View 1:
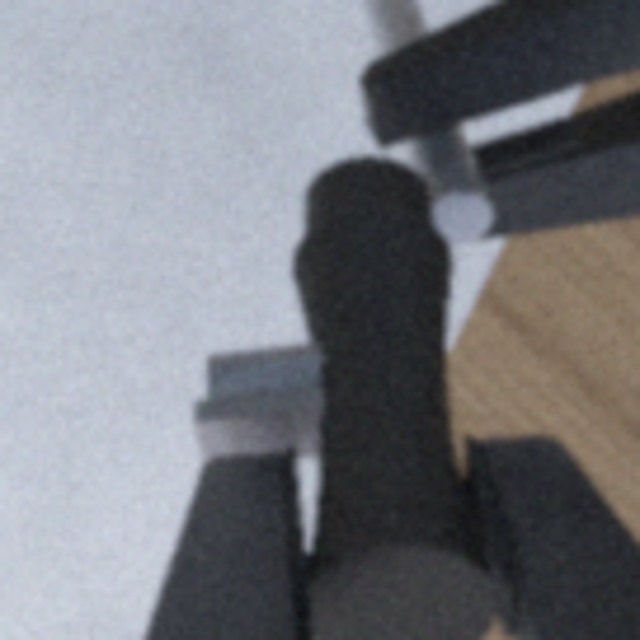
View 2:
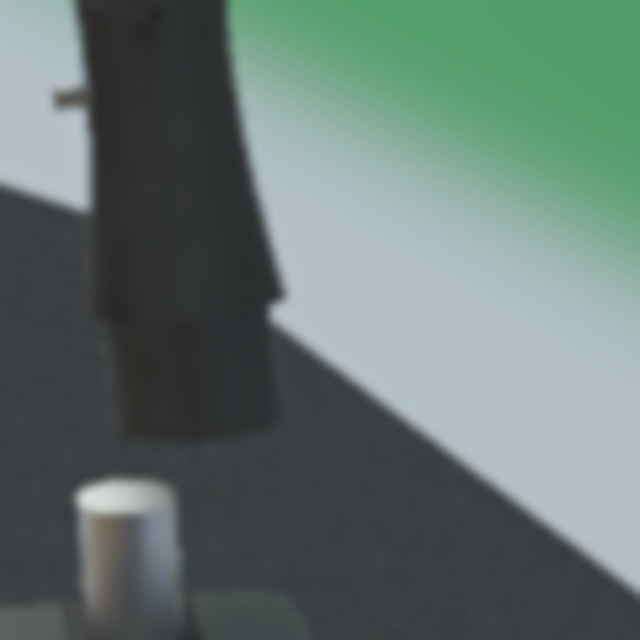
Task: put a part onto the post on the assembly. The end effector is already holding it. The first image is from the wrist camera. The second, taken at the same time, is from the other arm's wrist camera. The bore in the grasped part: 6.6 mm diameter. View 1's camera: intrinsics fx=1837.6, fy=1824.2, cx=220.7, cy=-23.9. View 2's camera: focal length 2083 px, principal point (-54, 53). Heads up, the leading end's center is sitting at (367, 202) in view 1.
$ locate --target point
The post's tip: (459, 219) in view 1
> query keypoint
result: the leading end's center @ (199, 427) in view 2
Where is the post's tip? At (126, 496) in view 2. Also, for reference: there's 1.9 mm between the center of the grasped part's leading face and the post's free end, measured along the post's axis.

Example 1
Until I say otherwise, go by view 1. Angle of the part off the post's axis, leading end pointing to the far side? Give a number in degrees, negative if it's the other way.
-2
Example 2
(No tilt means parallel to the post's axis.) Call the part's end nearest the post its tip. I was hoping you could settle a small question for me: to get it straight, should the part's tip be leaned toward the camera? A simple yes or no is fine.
No
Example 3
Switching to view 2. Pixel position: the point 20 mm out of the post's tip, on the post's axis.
(108, 199)
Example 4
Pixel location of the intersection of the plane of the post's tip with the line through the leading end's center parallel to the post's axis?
(200, 453)
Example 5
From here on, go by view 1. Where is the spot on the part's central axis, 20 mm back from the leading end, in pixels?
(380, 362)
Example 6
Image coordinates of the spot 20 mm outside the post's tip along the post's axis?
(506, 364)
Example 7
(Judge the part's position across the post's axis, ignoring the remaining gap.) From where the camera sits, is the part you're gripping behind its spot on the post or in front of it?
In front
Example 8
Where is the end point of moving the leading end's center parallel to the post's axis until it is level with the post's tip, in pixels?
(364, 189)
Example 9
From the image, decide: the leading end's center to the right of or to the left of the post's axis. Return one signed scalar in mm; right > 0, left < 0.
-7.8
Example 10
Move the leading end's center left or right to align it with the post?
right
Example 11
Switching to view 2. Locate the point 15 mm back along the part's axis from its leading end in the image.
(174, 214)
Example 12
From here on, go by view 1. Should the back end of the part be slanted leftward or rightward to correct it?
It should be slanted rightward.
